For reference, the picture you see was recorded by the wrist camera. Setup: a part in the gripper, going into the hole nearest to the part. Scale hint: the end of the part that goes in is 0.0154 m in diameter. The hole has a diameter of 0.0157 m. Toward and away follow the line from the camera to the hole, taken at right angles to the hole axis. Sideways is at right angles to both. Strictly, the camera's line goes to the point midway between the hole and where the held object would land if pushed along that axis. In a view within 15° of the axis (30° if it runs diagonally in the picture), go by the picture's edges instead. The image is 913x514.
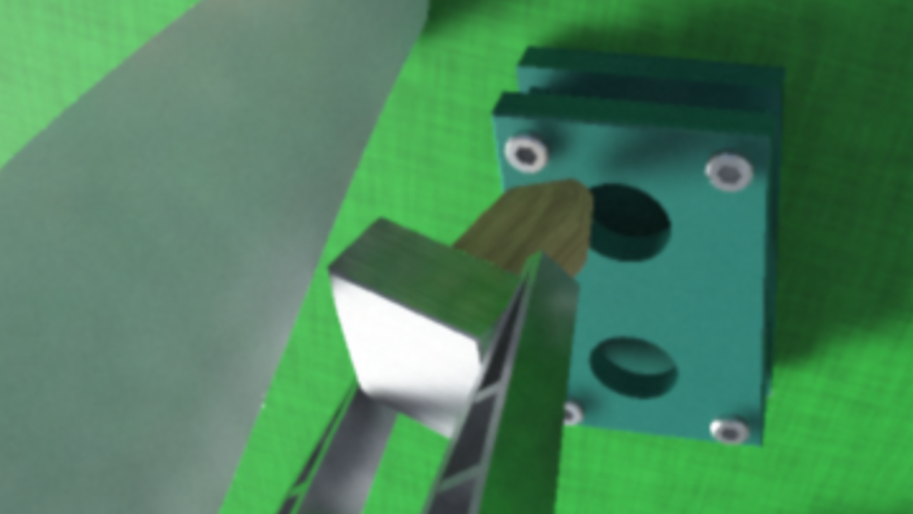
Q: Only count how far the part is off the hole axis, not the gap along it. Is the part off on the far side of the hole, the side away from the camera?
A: No
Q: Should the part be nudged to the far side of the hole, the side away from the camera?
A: Yes
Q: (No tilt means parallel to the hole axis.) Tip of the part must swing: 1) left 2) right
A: 1
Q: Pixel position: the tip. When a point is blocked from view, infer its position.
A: (577, 194)
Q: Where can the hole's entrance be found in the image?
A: (621, 223)
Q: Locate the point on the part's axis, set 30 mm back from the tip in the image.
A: (453, 326)
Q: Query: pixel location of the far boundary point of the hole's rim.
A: (608, 258)
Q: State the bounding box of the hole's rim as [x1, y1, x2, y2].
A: [571, 183, 671, 262]
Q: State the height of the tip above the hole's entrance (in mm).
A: 4 mm
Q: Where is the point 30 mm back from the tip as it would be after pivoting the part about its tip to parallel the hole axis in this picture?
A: (520, 343)
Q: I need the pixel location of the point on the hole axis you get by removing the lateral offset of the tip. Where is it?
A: (615, 239)
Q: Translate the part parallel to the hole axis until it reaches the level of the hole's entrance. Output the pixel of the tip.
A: (583, 178)
